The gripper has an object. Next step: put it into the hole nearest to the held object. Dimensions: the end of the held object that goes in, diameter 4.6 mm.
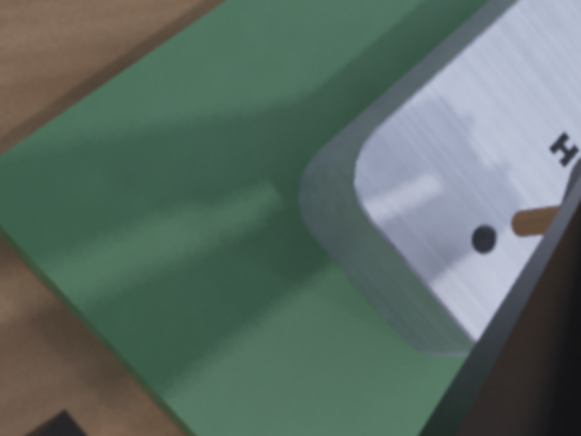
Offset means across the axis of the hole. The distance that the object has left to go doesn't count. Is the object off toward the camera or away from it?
away
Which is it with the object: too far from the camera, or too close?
Too far from the camera, 2.1 mm.
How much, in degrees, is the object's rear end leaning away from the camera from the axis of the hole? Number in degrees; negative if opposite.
+3
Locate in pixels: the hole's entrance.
(484, 239)
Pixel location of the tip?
(522, 223)
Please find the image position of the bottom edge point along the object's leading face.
(523, 237)
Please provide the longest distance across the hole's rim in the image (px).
29 px
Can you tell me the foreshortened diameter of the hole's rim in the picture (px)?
24 px
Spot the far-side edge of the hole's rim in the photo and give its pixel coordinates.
(497, 237)
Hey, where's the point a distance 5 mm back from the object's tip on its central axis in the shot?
(538, 221)
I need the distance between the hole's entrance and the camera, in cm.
19.4 cm
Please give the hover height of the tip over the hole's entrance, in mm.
9.9 mm
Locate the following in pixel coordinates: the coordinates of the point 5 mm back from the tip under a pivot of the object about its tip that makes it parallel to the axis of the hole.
(536, 221)
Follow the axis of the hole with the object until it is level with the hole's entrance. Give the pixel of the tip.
(494, 228)
